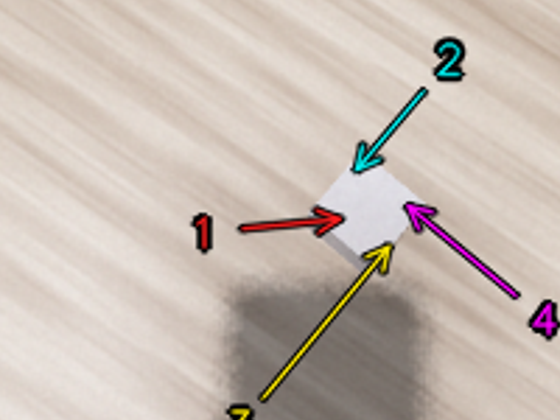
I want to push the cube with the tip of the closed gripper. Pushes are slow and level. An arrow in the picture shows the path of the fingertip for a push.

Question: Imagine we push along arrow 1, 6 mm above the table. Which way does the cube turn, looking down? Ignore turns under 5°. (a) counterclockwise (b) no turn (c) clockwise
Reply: b
